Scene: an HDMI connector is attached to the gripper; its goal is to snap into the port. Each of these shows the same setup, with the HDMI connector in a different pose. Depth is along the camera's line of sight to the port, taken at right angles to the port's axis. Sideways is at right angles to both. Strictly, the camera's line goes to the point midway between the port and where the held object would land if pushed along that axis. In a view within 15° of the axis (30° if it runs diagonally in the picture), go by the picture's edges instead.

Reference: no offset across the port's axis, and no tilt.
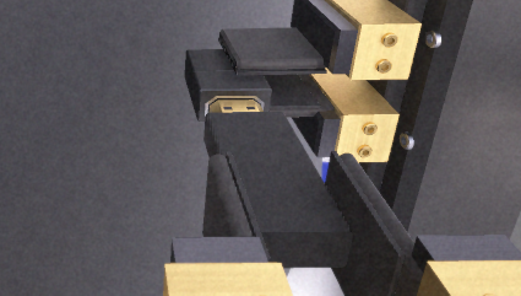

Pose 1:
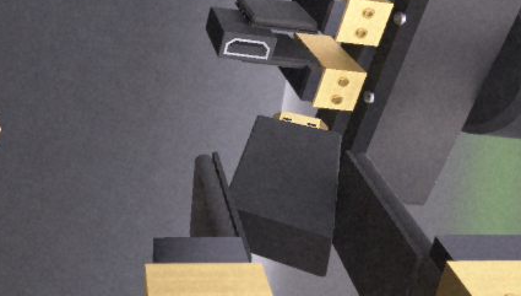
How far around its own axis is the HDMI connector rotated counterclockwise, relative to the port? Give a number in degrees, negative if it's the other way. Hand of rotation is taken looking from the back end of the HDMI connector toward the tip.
9
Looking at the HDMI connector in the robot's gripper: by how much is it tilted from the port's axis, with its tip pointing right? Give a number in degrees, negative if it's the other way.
20
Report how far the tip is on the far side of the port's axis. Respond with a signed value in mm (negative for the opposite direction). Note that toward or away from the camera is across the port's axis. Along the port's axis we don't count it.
-1.8
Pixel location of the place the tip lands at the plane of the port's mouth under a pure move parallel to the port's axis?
[250, 41]

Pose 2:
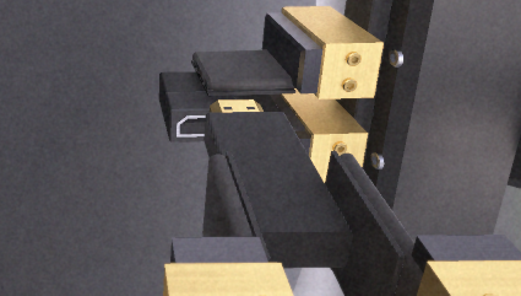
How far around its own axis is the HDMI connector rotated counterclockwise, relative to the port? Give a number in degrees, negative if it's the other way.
0
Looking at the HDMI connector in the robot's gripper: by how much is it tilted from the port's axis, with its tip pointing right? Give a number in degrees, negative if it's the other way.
3
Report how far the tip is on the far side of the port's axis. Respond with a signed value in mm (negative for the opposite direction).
-2.4
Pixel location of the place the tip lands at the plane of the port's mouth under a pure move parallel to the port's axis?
[234, 105]

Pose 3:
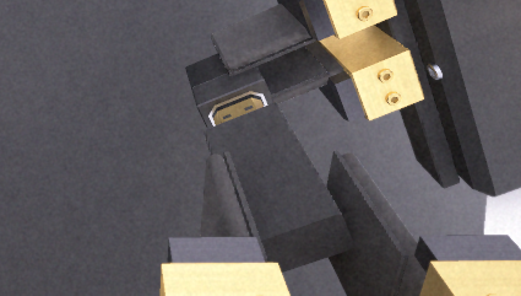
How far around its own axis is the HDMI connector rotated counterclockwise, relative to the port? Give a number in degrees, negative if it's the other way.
0
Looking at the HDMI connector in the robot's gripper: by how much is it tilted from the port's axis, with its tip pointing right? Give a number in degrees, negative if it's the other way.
0
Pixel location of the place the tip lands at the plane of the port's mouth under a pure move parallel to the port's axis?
[236, 108]

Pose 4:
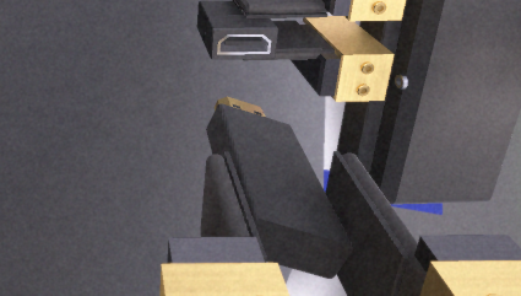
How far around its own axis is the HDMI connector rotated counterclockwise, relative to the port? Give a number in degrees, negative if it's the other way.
-19
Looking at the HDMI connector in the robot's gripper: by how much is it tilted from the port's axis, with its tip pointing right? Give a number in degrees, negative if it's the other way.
2
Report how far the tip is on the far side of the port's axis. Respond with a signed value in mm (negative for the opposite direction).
6.2
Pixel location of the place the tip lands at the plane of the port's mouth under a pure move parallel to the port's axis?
[224, 73]

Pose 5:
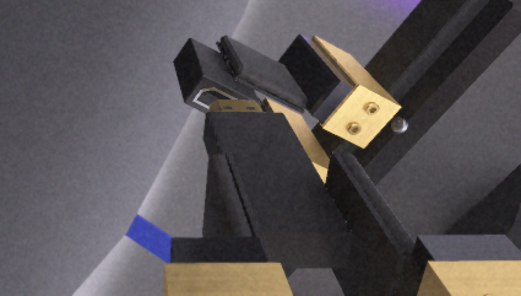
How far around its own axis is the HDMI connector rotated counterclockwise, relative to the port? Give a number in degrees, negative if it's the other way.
28
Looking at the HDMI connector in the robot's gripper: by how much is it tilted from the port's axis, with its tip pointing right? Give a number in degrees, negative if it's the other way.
0
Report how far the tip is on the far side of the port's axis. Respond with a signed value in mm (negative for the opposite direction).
-0.6
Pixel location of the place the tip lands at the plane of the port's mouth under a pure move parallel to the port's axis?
[231, 99]

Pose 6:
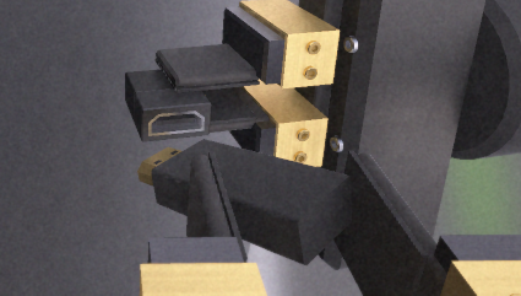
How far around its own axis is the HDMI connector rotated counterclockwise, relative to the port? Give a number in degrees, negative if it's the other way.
5
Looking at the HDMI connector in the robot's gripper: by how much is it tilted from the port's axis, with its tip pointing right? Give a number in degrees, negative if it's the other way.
-34
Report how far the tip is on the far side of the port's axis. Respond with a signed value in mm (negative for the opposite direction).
2.6
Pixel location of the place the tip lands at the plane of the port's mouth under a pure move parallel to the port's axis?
[149, 145]

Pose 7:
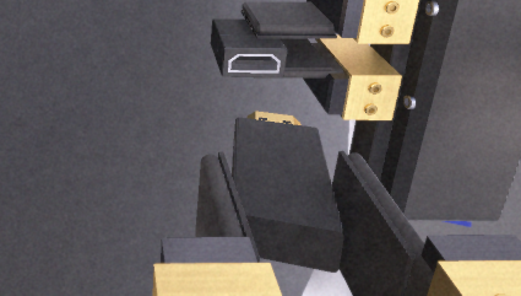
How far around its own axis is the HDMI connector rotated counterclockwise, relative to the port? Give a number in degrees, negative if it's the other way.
0
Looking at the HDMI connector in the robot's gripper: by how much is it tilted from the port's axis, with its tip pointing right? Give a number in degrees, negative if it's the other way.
9
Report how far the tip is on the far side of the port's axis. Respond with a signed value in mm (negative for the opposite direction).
3.8
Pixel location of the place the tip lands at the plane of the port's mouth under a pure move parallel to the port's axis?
[252, 75]
